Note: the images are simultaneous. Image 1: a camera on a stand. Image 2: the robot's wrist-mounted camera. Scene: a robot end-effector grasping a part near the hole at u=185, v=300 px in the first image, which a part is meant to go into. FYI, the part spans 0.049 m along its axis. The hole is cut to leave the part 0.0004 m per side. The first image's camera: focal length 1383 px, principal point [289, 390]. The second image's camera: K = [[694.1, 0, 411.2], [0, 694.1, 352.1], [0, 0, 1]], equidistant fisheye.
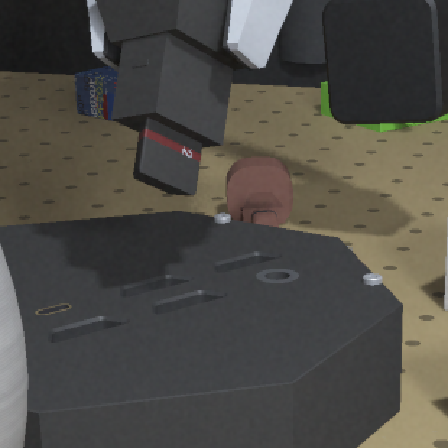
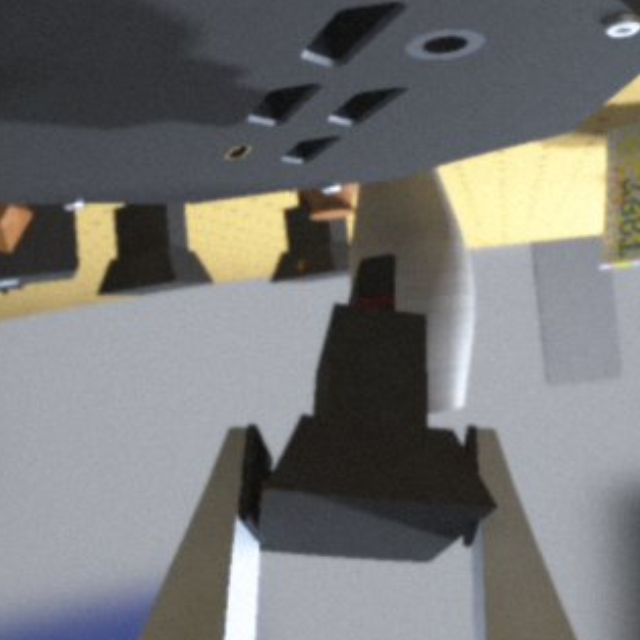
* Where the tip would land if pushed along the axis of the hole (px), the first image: [166, 306]
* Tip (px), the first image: [160, 185]
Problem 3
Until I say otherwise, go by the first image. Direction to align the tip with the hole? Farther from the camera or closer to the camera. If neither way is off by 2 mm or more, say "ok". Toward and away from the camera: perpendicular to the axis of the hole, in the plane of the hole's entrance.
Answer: Farther
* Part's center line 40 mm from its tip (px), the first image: [181, 36]
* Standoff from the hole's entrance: 33 mm
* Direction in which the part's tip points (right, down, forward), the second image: [0.00, -0.87, 0.49]
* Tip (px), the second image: [369, 282]
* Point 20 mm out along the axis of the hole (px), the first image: [182, 228]
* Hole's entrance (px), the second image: [361, 107]
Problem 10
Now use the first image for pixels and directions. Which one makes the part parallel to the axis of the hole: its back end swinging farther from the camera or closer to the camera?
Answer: Closer
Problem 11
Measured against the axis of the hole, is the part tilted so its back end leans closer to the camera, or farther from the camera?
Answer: Farther
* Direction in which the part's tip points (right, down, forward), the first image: [-0.13, 0.98, -0.14]
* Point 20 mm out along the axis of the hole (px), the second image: [373, 209]
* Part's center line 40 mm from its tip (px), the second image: [362, 482]
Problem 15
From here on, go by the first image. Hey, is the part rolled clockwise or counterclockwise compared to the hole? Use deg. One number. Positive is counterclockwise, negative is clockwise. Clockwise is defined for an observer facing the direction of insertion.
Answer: 12
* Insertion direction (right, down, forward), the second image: [-0.12, -0.99, -0.05]
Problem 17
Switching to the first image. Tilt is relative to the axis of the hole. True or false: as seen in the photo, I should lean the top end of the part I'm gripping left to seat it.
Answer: True
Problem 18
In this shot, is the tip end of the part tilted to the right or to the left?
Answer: It's tilted to the left.
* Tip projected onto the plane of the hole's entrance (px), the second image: [350, 117]
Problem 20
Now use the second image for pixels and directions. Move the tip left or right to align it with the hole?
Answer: Right
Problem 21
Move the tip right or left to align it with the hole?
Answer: Right
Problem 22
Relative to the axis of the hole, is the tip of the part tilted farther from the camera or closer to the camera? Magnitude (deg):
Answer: Farther, 33°
